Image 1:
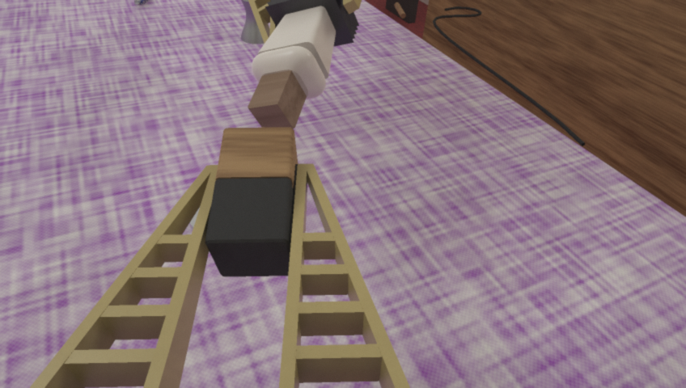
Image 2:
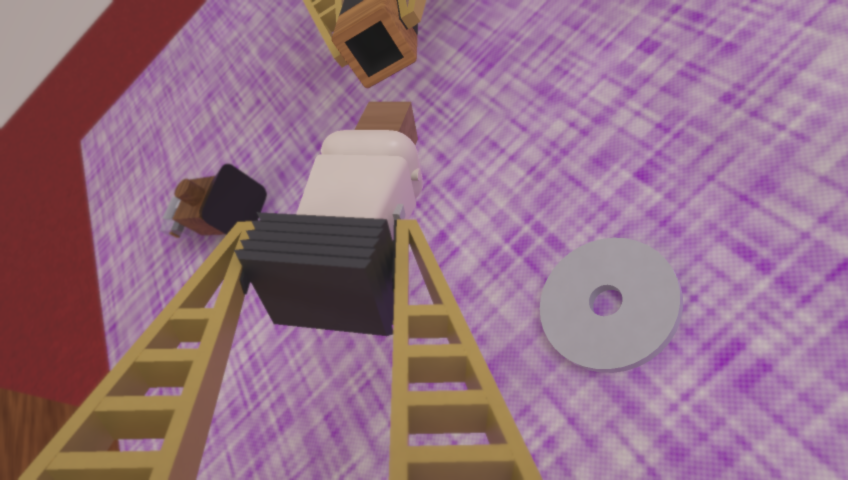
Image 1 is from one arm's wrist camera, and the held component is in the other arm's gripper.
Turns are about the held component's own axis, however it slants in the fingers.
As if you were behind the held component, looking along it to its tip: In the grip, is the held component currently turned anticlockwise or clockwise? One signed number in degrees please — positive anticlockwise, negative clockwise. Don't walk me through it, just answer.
8
